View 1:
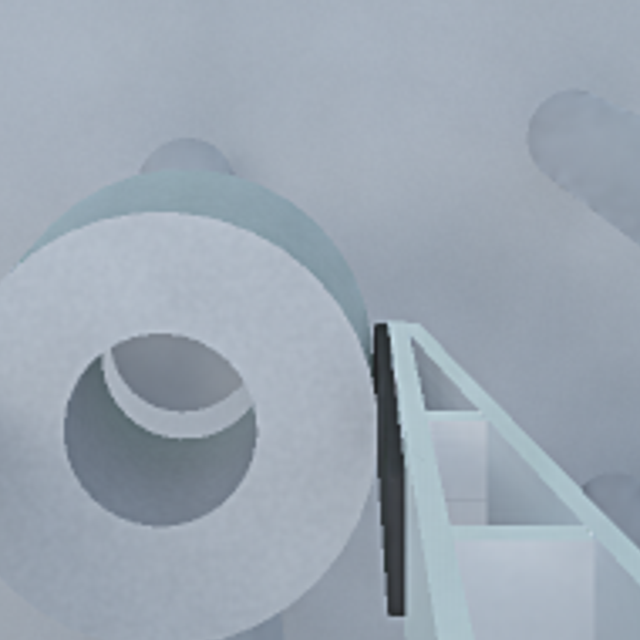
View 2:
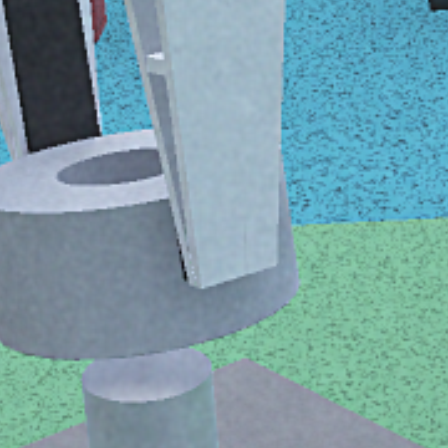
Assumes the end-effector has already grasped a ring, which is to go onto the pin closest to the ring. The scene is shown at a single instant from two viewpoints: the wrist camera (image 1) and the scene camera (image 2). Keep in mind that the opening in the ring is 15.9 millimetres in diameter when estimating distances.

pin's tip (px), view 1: (186, 336)
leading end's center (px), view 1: (185, 355)
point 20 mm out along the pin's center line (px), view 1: (186, 416)
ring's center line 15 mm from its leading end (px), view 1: (163, 421)
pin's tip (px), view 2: (146, 372)
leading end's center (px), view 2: (147, 304)
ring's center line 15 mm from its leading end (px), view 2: (127, 180)
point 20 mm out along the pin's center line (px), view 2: (130, 212)
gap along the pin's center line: 8.3 mm
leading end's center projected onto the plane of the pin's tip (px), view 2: (153, 369)
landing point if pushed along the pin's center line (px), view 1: (185, 326)
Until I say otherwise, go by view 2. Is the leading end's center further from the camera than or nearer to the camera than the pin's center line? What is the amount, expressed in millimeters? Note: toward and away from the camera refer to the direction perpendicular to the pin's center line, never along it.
further, 0.6 mm
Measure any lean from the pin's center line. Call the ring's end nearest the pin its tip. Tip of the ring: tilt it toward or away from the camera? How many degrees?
Away, 6°
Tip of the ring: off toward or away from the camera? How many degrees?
Toward, 6°
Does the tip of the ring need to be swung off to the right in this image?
No.
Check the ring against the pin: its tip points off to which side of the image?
Right
